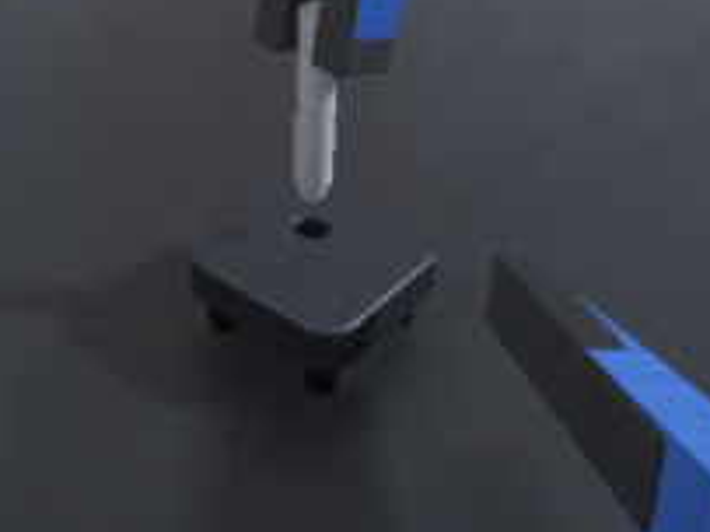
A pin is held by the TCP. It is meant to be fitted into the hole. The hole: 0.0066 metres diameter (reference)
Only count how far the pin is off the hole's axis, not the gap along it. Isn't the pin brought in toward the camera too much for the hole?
Yes
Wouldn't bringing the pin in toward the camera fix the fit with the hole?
No
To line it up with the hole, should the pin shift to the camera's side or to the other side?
the other side
